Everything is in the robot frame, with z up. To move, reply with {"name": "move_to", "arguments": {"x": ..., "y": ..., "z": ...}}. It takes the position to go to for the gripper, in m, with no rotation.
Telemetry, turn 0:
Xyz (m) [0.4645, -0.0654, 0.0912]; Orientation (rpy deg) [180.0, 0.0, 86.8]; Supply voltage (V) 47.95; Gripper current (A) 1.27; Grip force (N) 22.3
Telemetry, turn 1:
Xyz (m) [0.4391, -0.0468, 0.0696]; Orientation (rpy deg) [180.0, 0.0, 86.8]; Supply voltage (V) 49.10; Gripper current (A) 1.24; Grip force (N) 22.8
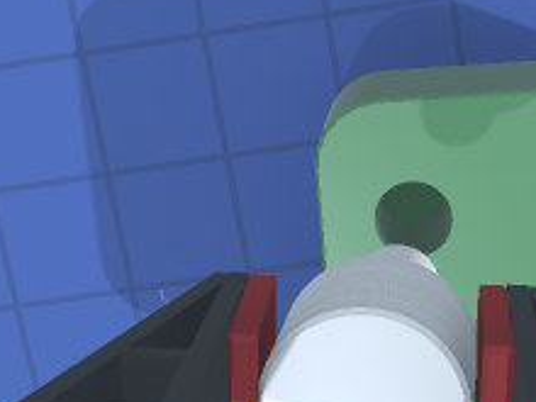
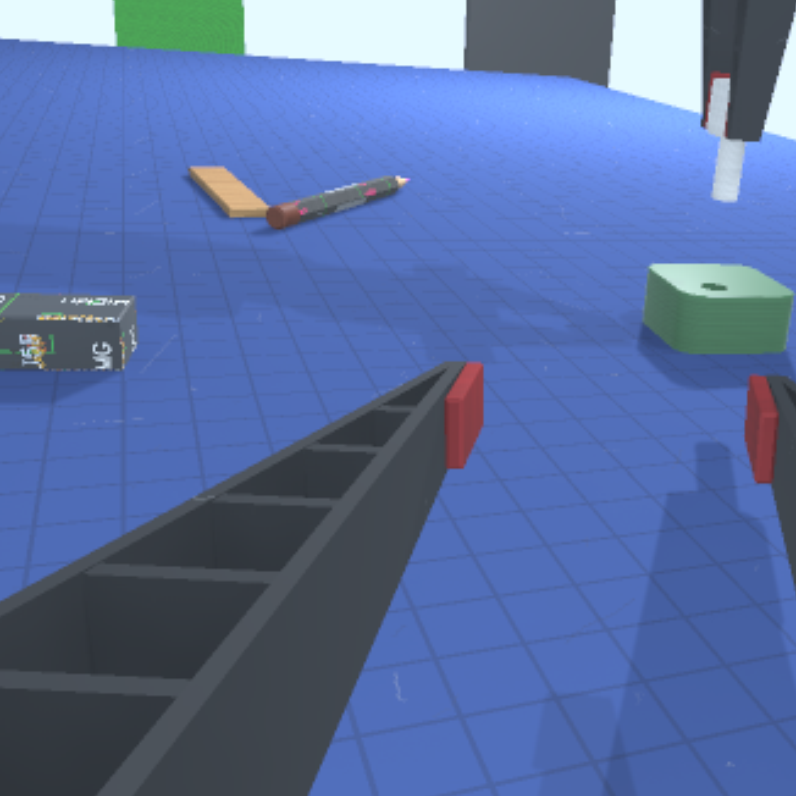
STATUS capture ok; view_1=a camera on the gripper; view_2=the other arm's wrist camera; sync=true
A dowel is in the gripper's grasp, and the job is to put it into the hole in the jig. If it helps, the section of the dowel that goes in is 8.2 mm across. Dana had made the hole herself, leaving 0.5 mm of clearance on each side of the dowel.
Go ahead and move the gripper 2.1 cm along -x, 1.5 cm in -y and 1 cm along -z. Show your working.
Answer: Now at [0.4391, -0.0468, 0.0696]
Move by [-0.0210, -0.0150, -0.0100]
x: 0.4391 - 0.0210 = 0.4181
y: -0.0468 - 0.0150 = -0.0618
z: 0.0696 - 0.0100 = 0.0596
So: {"name": "move_to", "arguments": {"x": 0.4181, "y": -0.0618, "z": 0.0596}}
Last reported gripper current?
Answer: 1.24 A
